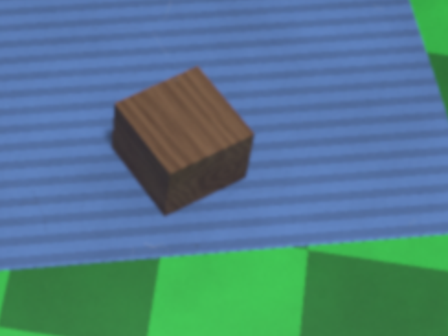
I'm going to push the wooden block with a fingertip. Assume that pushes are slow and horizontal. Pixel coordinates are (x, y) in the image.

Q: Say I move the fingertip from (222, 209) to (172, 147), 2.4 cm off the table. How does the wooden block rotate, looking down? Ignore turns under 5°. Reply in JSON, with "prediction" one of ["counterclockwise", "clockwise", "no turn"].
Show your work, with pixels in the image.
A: In the image, it goes mostly up.
The center of mass is at (181, 140). Projected to the push's height, it's at (183, 127).
The push's line passes left of the center of mass.
Pushing up, left of the center of mass, turns it clockwise.
Answer: {"prediction": "clockwise"}
